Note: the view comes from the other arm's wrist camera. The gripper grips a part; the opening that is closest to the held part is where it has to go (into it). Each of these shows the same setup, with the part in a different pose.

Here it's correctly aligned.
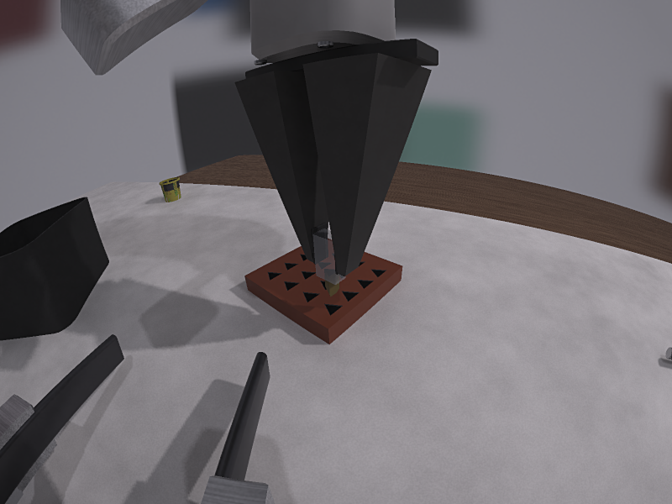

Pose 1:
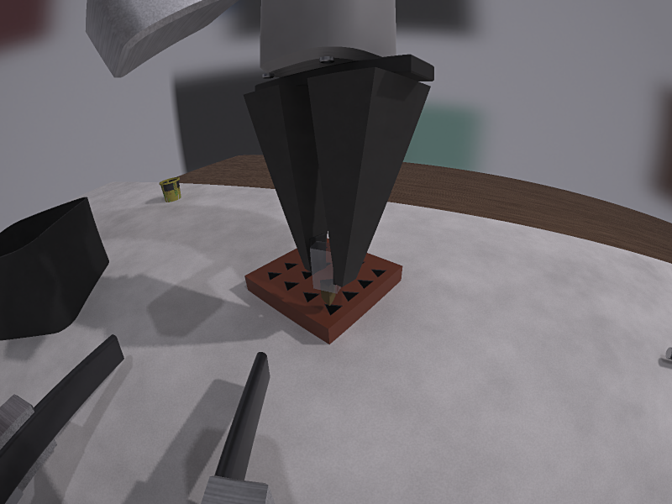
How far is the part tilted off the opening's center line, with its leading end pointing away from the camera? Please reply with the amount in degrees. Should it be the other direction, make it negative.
0

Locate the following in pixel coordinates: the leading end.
(329, 302)

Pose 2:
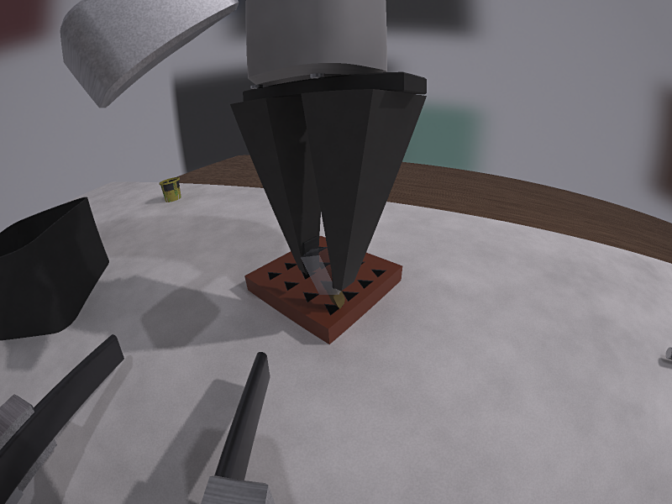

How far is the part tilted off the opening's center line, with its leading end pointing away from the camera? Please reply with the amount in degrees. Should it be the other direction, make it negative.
-8

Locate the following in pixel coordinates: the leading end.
(340, 306)

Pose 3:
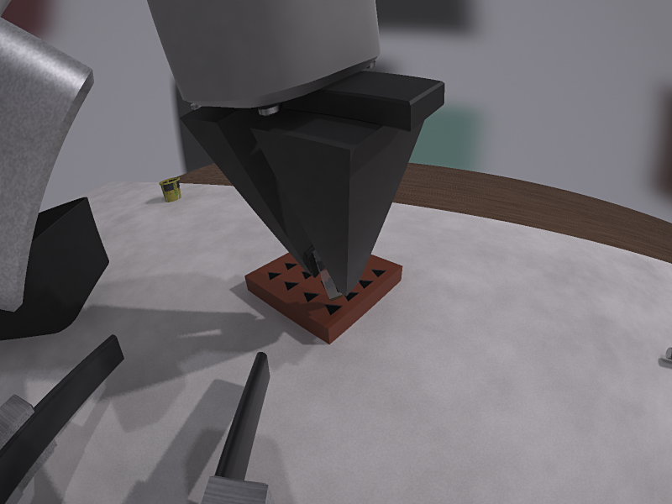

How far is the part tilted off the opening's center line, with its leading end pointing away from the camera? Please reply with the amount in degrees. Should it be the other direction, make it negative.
20

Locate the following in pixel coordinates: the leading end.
(335, 297)
